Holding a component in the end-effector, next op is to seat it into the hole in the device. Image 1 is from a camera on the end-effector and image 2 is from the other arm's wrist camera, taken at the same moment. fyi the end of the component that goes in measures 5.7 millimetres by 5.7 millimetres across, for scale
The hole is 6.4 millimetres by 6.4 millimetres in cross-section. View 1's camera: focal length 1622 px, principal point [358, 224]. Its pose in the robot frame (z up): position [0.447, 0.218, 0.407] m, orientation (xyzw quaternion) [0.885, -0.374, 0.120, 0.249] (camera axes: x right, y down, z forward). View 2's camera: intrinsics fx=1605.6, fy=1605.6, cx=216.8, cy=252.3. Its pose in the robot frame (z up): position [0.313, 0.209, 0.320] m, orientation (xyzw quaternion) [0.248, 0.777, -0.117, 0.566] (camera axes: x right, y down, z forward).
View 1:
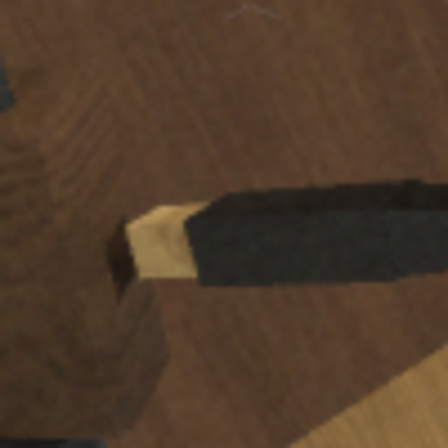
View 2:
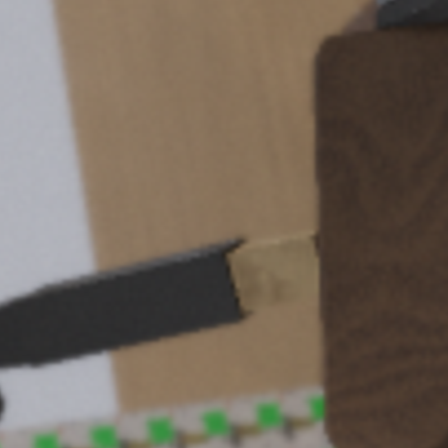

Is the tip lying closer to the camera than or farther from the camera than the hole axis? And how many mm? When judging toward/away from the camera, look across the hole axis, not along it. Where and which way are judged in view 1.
0.7 mm closer
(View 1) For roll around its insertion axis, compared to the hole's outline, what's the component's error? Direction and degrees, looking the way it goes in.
Clockwise 11°
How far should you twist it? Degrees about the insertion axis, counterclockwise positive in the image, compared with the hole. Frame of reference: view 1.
+11
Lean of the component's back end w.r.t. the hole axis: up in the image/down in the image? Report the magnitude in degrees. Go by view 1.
1 degree up
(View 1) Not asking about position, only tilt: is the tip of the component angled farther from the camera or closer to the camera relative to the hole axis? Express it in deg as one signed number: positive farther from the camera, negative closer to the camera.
+20
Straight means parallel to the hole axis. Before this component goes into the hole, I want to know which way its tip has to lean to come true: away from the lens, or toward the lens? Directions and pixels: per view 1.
Toward the lens
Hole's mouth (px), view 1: [122, 259]
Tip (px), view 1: [148, 242]
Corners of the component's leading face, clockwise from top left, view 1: [124, 225], [158, 206], [172, 258], [138, 279]
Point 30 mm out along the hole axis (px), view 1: [411, 253]
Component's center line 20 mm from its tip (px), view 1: [312, 234]
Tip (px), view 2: [326, 258]
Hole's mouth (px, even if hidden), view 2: [353, 238]
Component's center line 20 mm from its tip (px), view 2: [134, 303]
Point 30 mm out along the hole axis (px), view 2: [103, 247]
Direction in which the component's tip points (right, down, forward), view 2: [0.92, -0.22, -0.32]
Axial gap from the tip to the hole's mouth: 3.1 mm
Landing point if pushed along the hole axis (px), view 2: [355, 257]
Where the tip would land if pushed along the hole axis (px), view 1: [119, 243]
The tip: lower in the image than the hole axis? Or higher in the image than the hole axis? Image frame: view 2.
Lower
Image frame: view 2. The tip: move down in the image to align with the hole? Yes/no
No
